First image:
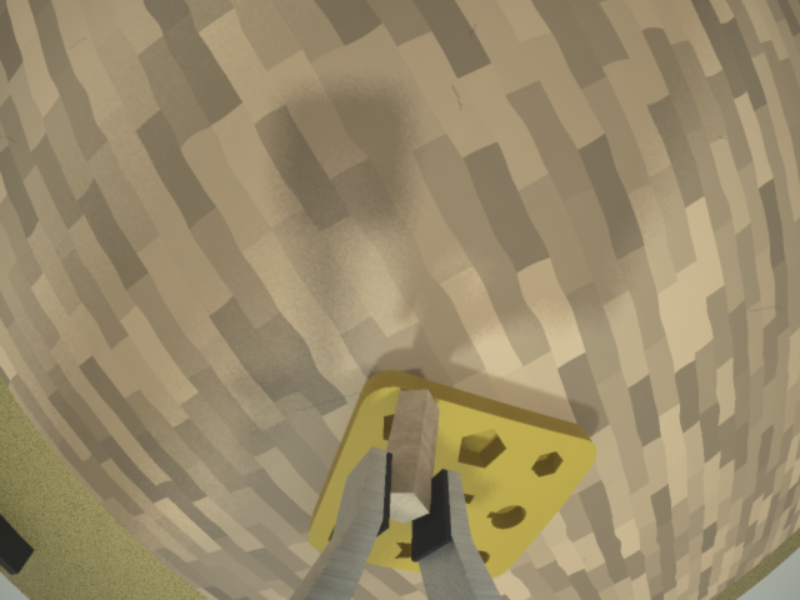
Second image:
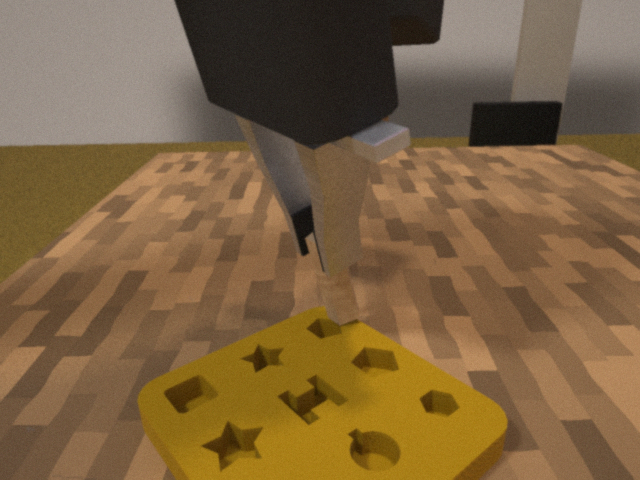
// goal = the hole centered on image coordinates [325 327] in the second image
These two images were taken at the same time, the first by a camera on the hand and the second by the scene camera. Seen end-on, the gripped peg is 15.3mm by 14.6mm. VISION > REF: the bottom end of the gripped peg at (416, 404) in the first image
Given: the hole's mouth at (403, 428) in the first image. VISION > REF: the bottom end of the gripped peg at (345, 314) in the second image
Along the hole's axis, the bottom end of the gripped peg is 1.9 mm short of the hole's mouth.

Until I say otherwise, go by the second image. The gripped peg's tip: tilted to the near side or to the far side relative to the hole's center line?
far side
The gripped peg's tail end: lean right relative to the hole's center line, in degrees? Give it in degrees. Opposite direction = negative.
-12.8
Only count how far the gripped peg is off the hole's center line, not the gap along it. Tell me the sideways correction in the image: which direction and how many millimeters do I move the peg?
Left, 9.2 mm
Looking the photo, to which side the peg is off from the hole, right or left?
Right
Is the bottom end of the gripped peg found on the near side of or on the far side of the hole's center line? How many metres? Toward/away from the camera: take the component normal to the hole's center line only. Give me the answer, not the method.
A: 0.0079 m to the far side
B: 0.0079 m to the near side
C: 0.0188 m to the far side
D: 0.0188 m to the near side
A
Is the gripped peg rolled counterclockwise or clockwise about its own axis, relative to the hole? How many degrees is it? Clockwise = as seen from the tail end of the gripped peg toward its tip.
clockwise, 5.5°
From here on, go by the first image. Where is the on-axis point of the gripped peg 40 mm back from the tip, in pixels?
(400, 499)
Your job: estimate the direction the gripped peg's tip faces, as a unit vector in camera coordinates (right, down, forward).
[0.13, -0.44, 0.89]
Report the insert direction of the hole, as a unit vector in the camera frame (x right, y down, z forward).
[-0.05, -0.31, 0.95]
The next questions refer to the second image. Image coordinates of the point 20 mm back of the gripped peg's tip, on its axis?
(335, 278)
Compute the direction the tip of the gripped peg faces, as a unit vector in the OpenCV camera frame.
[0.24, 0.87, 0.43]
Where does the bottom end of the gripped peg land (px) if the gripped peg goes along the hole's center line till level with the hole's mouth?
(345, 318)
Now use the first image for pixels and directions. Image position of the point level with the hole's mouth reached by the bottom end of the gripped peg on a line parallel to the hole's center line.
(416, 402)
